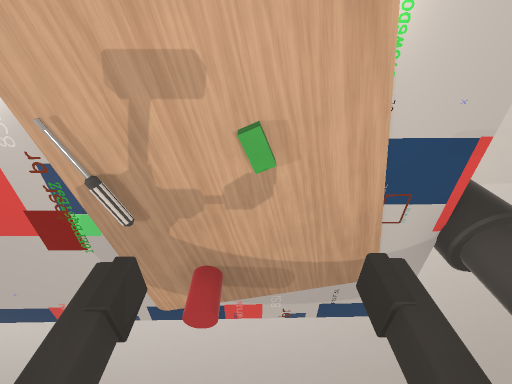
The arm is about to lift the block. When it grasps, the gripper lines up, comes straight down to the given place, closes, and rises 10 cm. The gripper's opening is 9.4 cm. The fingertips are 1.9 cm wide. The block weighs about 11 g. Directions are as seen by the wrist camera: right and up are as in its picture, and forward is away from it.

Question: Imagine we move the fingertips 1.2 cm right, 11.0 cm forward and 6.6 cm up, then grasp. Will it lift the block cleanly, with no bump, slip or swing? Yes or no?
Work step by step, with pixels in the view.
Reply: Open fingertips: (214, 156) and (320, 156)
Their height above the table: 1.0 cm
Way in: clear.
The fingers overlap it by 0.5 cm from their tips.
Width at the pads: 2.6 cm
Once gripped, the pads press on it head-on.
Weight: about 11 g
Center of mass: (257, 148), 0.7 cm horizontally from the middle of where it's gripped
The pads can hold that.
Answer: Yes

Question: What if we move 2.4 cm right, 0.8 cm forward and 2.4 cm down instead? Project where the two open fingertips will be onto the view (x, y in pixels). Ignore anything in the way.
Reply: (203, 321) and (405, 317)

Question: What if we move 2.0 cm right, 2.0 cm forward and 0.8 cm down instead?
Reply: (199, 276) and (381, 274)

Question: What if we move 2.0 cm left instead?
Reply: (95, 273) and (314, 270)

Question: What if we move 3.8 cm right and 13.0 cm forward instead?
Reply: (245, 228) and (341, 227)

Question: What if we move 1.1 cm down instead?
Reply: (142, 300) and (360, 296)

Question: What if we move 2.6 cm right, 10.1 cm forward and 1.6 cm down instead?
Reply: (228, 252) and (339, 251)

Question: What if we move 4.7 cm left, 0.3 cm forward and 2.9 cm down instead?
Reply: (37, 337) and (252, 333)
